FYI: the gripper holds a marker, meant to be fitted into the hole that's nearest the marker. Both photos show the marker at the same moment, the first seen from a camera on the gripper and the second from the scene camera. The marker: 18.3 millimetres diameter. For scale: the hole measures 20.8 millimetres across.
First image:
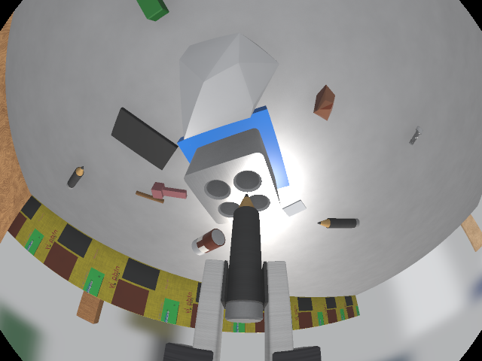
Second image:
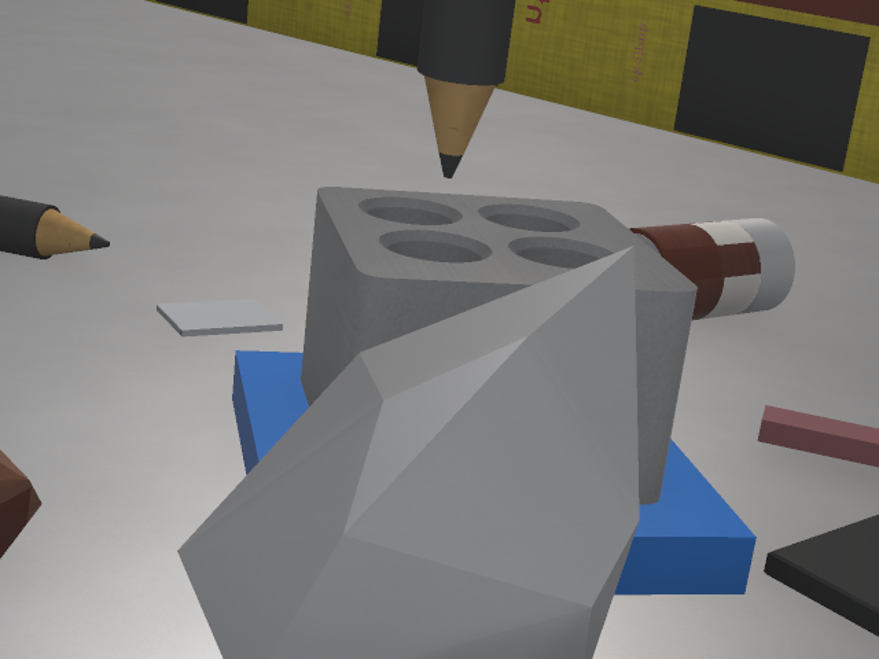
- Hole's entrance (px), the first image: [247, 181]
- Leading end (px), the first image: [246, 194]
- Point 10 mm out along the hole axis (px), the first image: [247, 189]
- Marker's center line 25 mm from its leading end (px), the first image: [246, 218]
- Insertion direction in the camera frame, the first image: [0.02, -0.64, 0.77]
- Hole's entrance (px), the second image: [435, 245]
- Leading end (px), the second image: [447, 177]
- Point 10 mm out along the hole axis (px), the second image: [440, 200]
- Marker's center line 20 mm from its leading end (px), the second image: [459, 84]
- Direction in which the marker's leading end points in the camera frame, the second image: [-0.12, 0.92, 0.36]
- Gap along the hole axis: 15.2 mm
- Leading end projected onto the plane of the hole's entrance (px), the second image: [439, 245]
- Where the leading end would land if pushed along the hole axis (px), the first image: [246, 182]

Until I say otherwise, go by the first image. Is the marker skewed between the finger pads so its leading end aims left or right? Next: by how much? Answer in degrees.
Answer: 0°

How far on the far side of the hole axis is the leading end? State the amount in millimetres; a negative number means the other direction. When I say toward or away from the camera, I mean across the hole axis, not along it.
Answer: 0.4

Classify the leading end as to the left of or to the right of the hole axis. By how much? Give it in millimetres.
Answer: 0.9 mm left

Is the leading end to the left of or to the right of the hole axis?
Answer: Left

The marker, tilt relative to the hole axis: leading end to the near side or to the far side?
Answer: Far side

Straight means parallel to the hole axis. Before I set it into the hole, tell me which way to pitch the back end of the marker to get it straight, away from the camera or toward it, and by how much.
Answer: Away from the camera by 3°

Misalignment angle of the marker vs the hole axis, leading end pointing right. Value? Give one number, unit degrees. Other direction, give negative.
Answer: 1

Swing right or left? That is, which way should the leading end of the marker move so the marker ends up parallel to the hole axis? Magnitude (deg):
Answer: 1° left

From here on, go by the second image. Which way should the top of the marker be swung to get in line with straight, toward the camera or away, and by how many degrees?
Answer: Away from the camera, 3°
